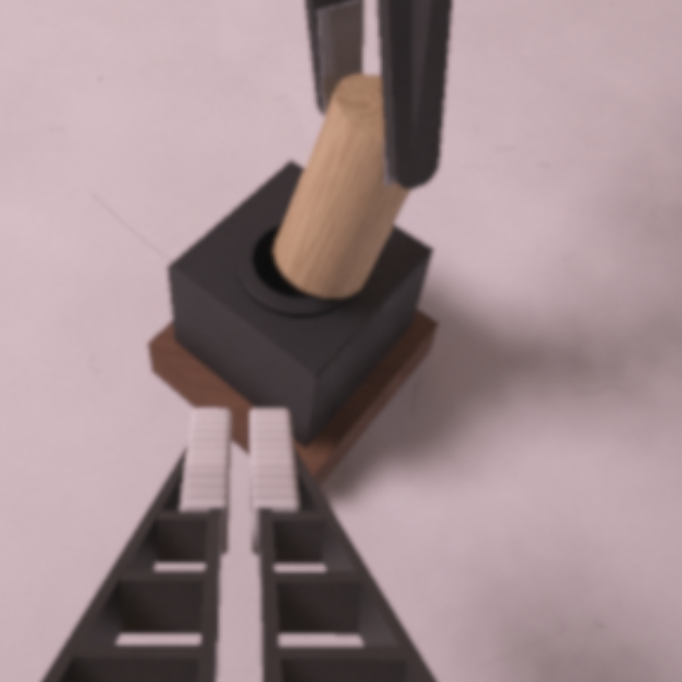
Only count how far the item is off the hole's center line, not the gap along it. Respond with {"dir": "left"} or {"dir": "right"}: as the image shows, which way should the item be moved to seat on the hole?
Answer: {"dir": "left"}

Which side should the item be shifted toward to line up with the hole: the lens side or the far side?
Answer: the far side

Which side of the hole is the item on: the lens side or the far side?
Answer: the lens side

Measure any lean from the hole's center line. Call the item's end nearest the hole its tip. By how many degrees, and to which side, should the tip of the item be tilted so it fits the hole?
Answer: 12.2° to the right

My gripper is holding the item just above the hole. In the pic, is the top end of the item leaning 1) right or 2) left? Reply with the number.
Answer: 1

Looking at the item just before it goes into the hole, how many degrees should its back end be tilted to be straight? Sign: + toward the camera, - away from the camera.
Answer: +7.1°
